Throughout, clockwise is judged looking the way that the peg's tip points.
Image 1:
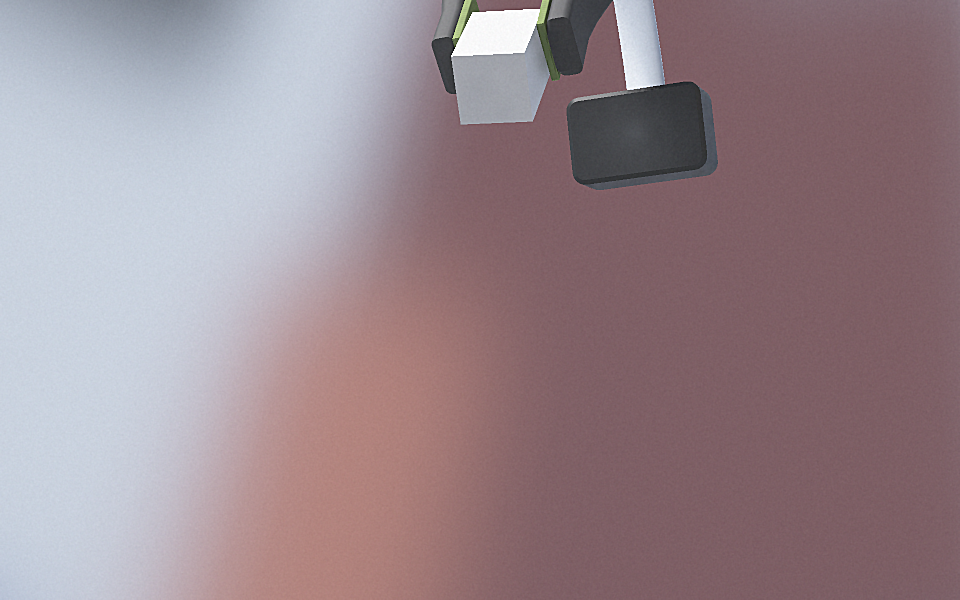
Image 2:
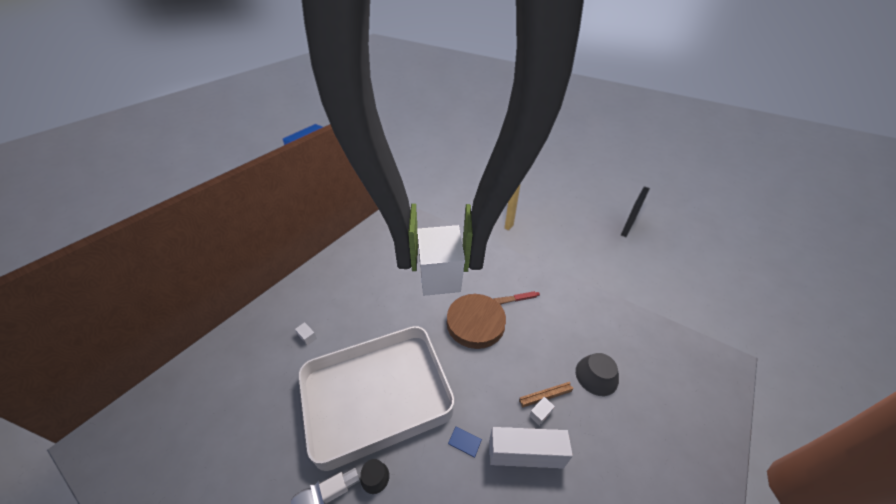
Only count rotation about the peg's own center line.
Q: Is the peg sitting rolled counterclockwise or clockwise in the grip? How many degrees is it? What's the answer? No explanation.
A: Counterclockwise, 7 deg
